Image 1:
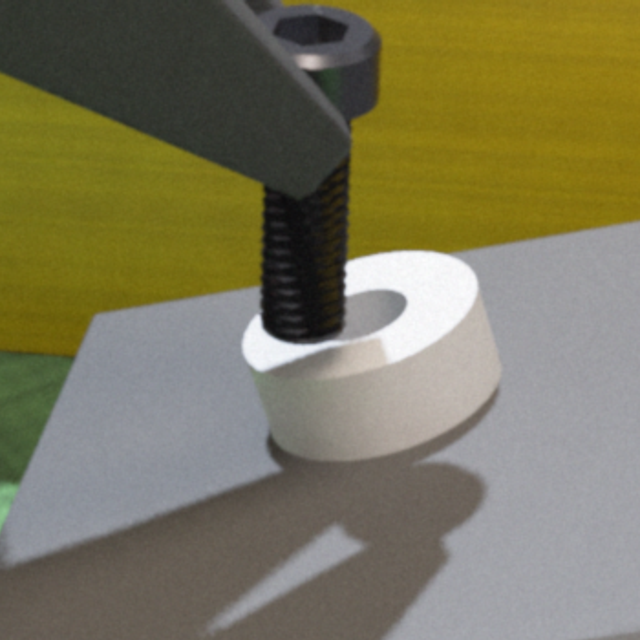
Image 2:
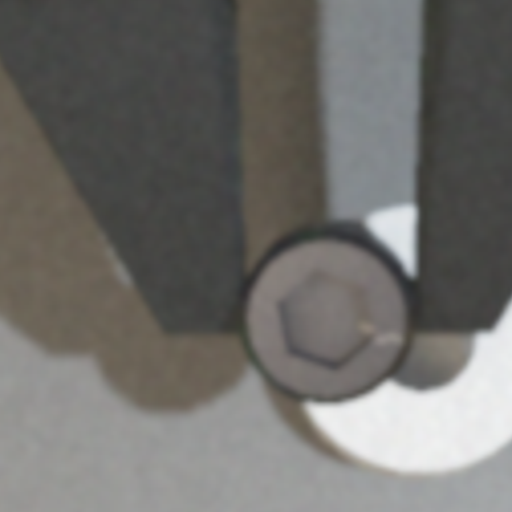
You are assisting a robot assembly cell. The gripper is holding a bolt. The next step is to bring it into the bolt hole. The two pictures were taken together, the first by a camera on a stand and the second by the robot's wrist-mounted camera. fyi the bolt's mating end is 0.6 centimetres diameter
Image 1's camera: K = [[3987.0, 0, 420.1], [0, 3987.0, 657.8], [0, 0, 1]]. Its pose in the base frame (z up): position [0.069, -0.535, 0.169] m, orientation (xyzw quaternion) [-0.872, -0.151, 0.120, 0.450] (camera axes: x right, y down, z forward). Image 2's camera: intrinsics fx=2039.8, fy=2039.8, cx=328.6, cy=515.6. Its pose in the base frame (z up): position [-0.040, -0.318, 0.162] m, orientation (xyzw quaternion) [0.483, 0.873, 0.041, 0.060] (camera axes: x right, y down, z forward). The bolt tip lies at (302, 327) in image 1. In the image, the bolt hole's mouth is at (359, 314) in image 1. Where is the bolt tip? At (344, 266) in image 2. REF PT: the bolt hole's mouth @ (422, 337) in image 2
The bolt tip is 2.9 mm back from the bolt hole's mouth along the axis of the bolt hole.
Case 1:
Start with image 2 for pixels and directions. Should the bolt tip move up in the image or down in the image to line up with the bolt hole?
down

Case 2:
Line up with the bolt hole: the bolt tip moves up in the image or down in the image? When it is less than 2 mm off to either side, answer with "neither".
down

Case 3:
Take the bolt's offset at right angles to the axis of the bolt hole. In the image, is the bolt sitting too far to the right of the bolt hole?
No

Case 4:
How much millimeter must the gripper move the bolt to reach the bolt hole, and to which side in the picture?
4.9 mm to the right

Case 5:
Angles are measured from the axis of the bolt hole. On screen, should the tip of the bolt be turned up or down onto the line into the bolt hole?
down

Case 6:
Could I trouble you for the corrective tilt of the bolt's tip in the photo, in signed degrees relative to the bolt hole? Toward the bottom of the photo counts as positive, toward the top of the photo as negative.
+18°
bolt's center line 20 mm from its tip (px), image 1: (310, 55)
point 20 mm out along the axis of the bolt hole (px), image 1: (276, 58)
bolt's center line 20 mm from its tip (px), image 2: (328, 315)
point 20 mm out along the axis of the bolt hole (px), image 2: (439, 283)
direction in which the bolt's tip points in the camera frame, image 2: [0.05, -0.25, 0.97]
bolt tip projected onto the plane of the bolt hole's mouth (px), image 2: (344, 274)
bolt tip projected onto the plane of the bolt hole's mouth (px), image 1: (314, 363)

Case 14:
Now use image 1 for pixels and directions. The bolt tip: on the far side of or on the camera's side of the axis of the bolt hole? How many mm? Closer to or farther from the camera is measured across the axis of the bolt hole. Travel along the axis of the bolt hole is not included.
camera's side, 4.9 mm

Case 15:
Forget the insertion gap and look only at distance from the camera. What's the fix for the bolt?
Move it away from the camera.

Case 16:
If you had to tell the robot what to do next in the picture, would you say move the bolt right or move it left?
I'd say move it right.

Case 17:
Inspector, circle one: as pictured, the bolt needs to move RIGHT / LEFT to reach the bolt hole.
Right
